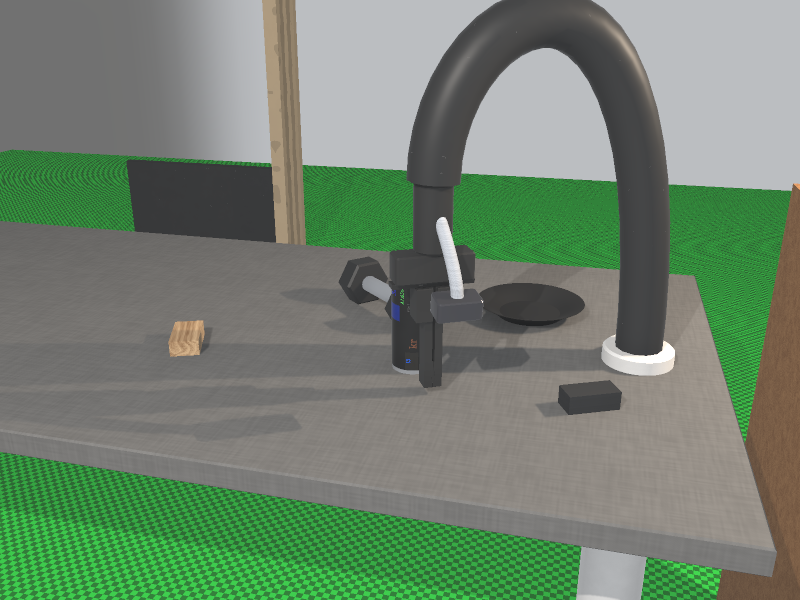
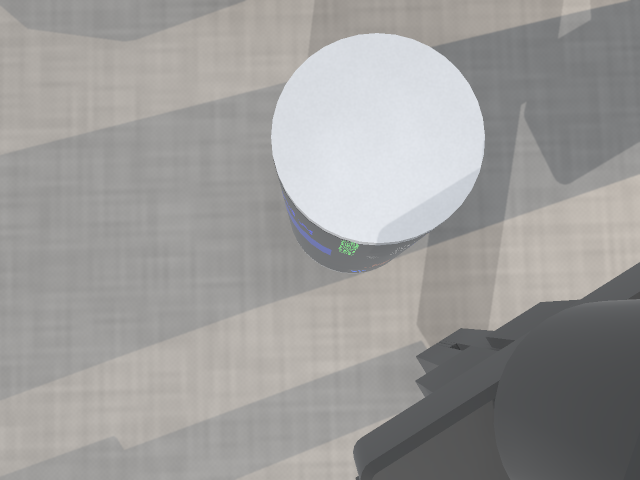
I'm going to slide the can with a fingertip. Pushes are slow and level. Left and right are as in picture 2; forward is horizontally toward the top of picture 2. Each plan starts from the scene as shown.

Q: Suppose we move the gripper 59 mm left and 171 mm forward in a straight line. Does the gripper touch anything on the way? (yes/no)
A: yes

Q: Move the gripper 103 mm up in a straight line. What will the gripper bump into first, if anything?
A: Nothing

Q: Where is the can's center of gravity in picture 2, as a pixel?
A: [361, 183]

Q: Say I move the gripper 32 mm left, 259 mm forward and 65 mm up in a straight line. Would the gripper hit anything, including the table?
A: Yes
